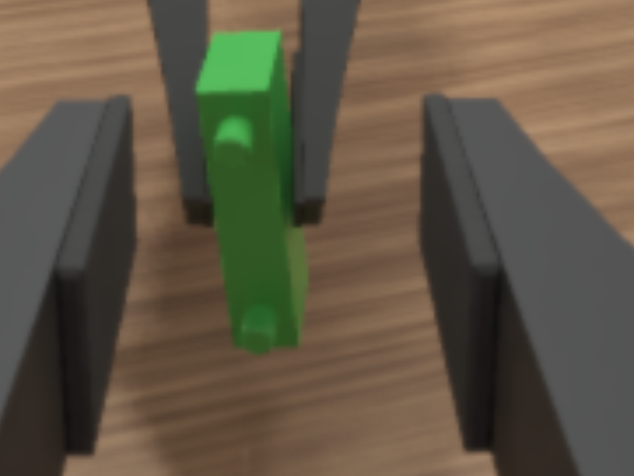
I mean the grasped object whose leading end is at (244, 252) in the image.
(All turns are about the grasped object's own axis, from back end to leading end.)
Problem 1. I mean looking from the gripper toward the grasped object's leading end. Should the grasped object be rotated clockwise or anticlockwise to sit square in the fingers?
Anticlockwise

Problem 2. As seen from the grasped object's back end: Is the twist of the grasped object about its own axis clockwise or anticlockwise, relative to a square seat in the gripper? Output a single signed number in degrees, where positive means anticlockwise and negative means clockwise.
-7

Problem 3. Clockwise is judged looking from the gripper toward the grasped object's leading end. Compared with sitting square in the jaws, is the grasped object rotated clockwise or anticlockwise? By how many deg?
7 degrees clockwise

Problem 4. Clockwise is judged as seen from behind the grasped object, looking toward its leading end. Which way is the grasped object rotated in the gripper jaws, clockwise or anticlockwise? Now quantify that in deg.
7 degrees clockwise
